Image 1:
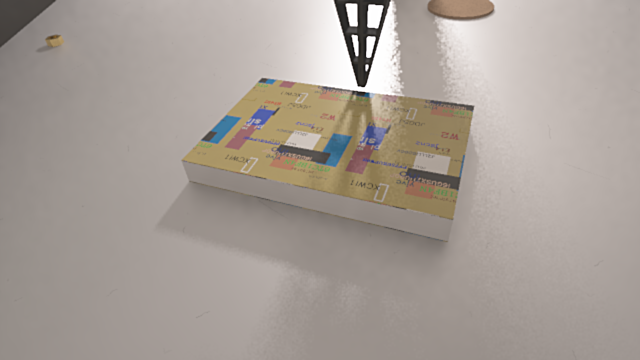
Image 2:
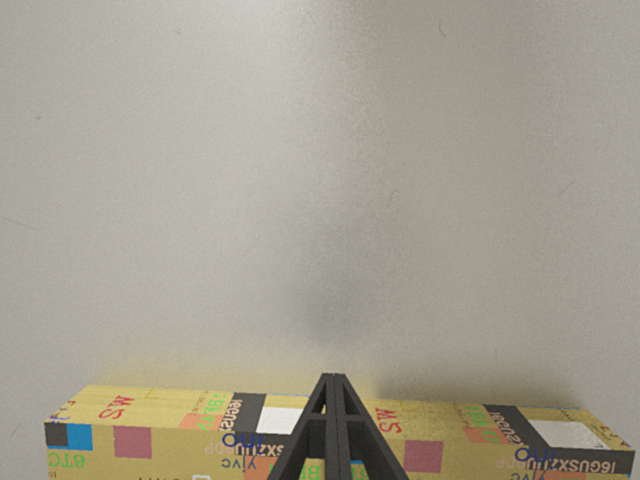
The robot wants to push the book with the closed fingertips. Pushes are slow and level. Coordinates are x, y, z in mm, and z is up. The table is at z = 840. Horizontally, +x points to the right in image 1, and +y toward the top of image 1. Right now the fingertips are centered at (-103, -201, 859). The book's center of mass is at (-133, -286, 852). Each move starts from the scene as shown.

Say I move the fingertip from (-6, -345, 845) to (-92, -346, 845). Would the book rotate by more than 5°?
Yes

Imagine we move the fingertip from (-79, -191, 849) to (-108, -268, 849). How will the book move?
It slides, and turns clockwise by about 5° (seen from above).

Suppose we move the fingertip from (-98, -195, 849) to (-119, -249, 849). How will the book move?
It slides along with almost no turn.

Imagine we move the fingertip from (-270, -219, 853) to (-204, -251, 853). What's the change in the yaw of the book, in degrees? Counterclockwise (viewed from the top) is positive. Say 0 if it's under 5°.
0

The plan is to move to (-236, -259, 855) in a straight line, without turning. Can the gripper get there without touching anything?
No.

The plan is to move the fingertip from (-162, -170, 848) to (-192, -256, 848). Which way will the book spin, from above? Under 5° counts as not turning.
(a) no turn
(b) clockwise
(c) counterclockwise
c

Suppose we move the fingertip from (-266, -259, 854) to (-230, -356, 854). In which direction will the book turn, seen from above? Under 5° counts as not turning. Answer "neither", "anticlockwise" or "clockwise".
anticlockwise

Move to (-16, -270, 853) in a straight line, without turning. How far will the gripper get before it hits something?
About 45 mm
